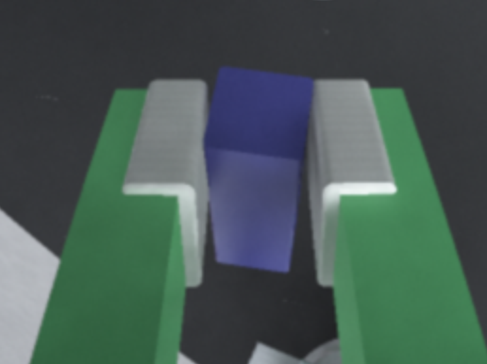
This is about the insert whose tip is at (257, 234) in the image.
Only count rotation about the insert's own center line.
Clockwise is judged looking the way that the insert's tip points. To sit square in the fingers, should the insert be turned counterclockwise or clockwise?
Counterclockwise
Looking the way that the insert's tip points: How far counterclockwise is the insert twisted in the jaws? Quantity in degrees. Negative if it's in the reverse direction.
-9
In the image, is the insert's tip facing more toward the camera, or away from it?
Away
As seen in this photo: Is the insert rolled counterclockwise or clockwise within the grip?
Clockwise
